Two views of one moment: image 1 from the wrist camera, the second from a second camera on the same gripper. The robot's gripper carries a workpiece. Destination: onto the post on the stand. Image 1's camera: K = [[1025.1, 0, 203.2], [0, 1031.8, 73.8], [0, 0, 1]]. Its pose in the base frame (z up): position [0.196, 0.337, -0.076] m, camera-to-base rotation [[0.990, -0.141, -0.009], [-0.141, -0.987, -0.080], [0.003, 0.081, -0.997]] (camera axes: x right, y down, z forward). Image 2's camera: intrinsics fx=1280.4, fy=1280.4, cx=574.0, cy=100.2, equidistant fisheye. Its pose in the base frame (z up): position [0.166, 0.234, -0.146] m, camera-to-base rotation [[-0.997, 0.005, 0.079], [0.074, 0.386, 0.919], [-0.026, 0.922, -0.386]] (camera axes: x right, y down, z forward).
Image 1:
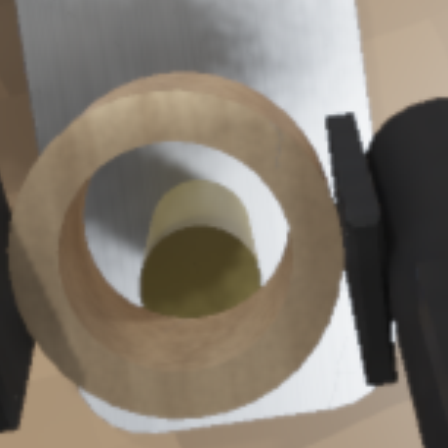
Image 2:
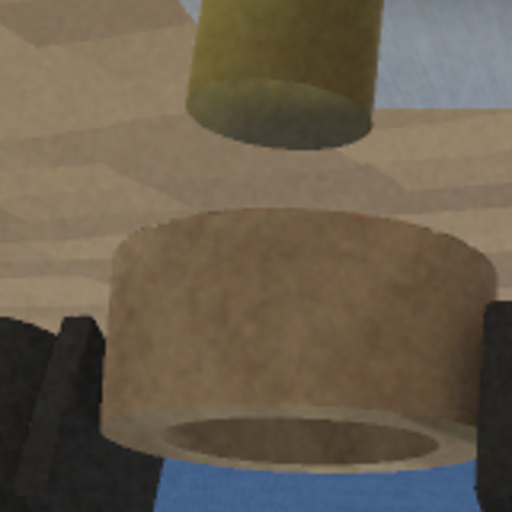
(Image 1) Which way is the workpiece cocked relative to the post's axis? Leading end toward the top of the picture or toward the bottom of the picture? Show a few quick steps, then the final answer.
Leading end at (185, 218)
10 mm back along its center line: (176, 251)
If it were straight, that would be at (183, 245)
The difference has a component of 5.2 px toward the bottom of the picture
At about 12.21 px/mm, that's 5.2 / 12.21 = 0.4 mm
Its rear end leans asin(0.4 / 10) = 2° that way, so its leading end points toward the top of the picture
Answer: Up
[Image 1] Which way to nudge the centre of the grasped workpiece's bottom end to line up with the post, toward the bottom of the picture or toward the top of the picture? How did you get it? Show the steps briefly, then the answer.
Leading end at (185, 218), post at (200, 287)
Gap along the axis ≈ 8.1 mm
Pushed straight on, it lands at (186, 200)
Its miss has a component of 86.6 px toward the top of the picture
Scale that way ≈ 10.0 px/mm
Offset = 86.6 / 10.0 = 8.7 mm
Answer: Down
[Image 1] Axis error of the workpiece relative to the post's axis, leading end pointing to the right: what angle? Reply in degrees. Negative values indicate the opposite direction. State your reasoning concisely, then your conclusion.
Leading end at (185, 218)
10 mm back along its center line: (176, 251)
If it were straight, that would be at (183, 245)
The difference has a component of 7.2 px to the left
At about 12.34 px/mm, that's 7.2 / 12.34 = 0.6 mm
Its rear end leans asin(0.6 / 10) = 3° that way, so its leading end points to the right
Answer: 3
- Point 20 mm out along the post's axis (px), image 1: (200, 359)
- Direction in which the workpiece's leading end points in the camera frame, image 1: [0.06, -0.12, 0.99]
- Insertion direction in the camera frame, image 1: [0.00, -0.08, 1.00]
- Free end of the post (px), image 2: (278, 116)
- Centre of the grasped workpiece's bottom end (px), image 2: (304, 273)
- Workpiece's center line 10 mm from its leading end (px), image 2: (300, 415)
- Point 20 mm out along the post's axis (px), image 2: (247, 424)
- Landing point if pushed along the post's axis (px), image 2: (315, 163)
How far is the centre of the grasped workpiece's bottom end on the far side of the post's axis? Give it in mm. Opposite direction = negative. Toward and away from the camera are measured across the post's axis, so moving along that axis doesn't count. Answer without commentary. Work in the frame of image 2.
8.3
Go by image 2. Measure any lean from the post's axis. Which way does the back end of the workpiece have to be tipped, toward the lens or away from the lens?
Away from the lens
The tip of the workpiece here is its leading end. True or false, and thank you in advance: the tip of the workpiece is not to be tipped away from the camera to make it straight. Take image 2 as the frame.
True
